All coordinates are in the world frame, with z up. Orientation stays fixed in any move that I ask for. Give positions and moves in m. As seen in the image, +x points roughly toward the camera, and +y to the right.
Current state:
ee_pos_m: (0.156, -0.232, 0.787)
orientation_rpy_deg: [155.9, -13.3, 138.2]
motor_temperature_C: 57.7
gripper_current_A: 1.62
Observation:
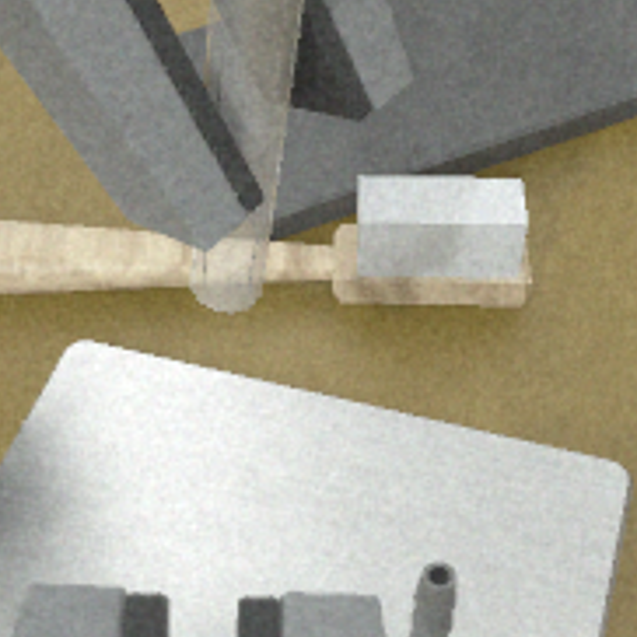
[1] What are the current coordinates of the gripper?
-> (0.156, -0.232, 0.787)
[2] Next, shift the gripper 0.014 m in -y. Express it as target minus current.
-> (0.000, -0.014, 0.000)
